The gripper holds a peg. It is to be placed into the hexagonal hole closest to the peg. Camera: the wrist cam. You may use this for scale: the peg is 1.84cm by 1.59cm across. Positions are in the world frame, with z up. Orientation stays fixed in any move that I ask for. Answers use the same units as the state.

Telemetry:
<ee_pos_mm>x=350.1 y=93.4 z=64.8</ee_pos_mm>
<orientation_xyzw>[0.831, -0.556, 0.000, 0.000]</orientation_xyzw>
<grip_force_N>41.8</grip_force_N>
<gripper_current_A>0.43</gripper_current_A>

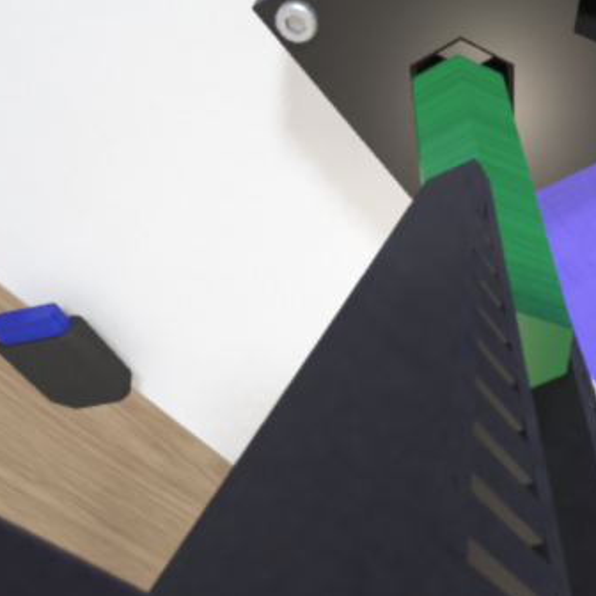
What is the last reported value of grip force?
41.8 N

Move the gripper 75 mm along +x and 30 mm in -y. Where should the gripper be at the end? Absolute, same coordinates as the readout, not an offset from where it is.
x=425.1 y=63.4 z=64.8

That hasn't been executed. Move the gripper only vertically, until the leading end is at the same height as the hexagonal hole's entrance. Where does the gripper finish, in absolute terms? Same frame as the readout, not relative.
x=350.1 y=93.4 z=63.3
